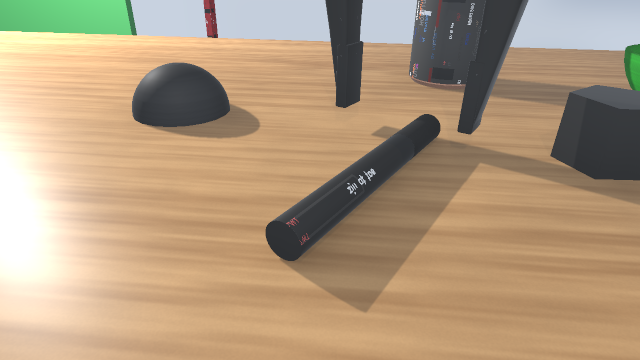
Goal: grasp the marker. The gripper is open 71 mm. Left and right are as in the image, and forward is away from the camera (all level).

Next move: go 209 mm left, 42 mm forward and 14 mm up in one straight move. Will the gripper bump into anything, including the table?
Yes
